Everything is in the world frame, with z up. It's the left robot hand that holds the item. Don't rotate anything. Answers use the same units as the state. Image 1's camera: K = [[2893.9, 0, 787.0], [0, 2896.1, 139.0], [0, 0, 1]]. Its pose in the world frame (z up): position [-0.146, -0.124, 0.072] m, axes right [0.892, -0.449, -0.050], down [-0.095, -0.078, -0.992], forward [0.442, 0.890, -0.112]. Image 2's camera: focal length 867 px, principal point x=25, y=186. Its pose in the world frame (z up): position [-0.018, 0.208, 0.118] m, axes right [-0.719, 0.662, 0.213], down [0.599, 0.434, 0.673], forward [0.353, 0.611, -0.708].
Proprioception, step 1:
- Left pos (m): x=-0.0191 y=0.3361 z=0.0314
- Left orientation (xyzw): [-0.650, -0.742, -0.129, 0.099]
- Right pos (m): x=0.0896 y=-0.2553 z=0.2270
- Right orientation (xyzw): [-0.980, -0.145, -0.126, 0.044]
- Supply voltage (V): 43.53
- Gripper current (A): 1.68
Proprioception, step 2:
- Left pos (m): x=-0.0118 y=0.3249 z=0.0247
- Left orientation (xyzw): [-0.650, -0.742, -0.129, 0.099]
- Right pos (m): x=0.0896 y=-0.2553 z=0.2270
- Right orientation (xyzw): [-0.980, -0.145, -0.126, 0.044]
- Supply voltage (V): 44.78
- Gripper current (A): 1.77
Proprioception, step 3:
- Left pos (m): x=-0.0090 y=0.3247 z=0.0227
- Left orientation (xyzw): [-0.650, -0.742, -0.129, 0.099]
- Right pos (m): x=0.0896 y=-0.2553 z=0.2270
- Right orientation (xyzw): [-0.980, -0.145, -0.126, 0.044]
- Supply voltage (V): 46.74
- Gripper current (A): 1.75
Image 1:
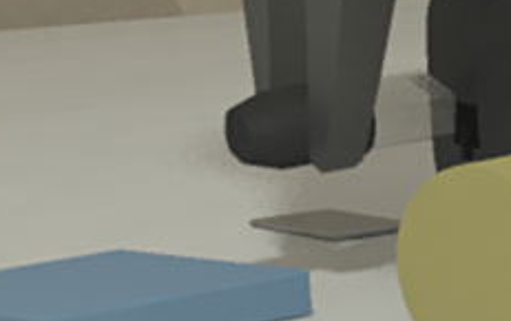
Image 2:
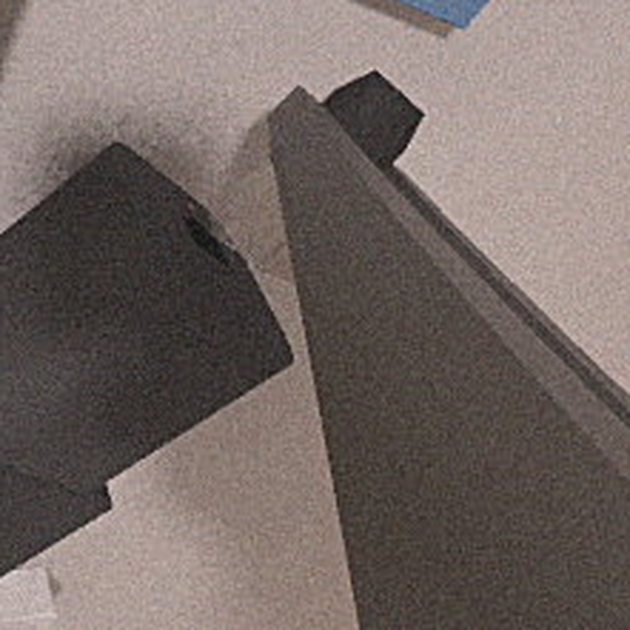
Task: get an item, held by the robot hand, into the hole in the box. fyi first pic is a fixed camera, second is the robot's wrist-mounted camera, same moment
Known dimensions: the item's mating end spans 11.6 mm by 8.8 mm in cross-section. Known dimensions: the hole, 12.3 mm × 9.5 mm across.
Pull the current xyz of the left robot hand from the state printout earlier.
x=-0.0090 y=0.3247 z=0.0227
